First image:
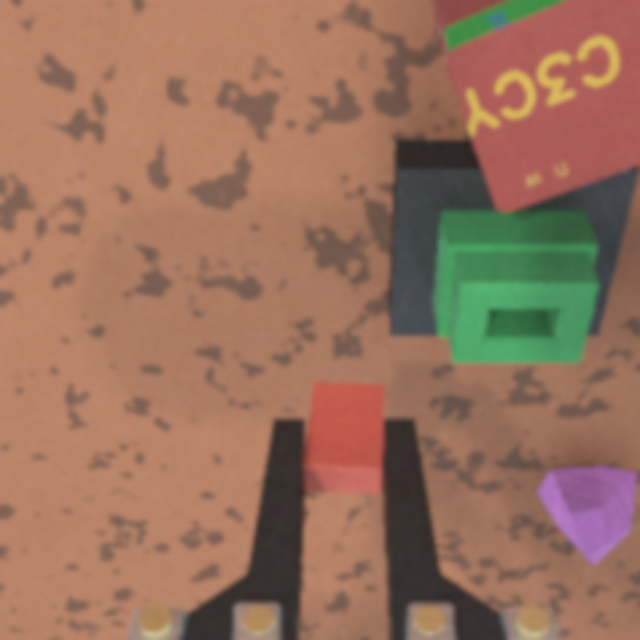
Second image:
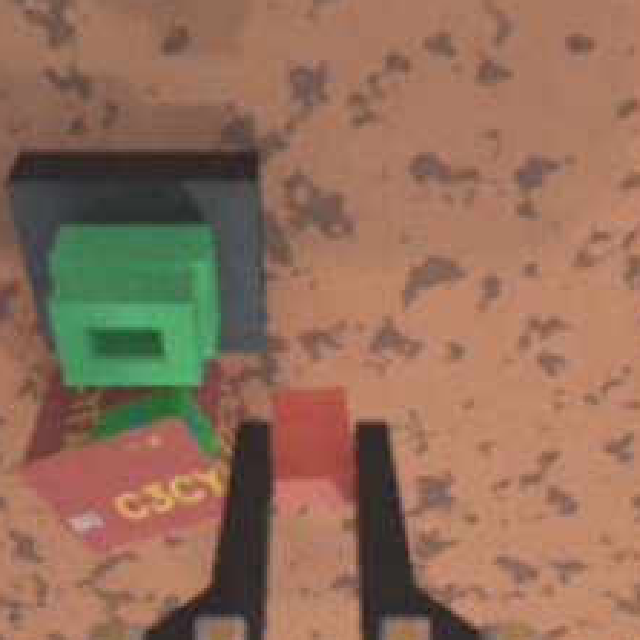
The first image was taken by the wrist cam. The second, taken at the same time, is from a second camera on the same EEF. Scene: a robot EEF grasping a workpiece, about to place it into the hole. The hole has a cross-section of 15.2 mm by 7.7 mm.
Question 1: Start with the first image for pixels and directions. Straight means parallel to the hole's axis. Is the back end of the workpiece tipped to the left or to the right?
left
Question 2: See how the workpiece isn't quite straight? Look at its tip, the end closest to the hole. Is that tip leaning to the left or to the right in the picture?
Right
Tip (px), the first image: (348, 395)
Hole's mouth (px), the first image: (523, 325)
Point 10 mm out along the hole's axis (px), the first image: (530, 354)
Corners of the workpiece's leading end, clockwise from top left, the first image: (313, 381), (384, 383), (383, 409), (314, 406)
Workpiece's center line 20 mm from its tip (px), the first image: (343, 465)
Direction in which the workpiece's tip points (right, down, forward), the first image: [0.05, -0.67, 0.74]
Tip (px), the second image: (307, 401)
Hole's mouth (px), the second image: (126, 346)
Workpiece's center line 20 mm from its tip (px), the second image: (313, 476)
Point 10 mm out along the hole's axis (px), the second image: (118, 377)
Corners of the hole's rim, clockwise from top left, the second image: (87, 331), (159, 331), (163, 360), (92, 360)
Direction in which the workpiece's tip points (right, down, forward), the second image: [-0.05, -0.67, 0.74]
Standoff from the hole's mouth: 20.4 mm
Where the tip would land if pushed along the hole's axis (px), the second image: (308, 337)
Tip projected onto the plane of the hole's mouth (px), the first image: (348, 334)
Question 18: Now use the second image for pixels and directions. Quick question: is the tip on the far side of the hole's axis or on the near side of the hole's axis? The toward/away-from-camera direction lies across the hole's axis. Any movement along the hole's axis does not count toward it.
Near side
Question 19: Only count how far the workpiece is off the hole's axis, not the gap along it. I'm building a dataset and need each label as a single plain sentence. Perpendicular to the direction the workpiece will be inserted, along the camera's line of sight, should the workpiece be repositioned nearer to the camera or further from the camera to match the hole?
It should be repositioned further from the camera.
